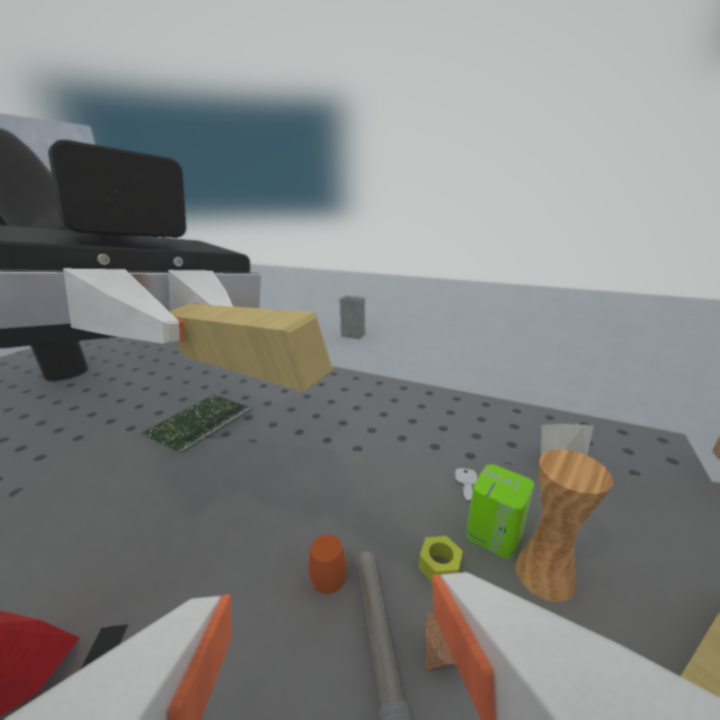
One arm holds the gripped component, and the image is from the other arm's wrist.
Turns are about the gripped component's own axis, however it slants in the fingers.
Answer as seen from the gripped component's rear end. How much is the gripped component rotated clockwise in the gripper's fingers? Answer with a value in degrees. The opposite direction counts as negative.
18.9
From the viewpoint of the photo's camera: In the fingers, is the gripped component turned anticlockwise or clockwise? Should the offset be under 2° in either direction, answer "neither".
anticlockwise
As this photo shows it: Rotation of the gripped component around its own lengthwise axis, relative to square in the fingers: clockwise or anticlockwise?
anticlockwise
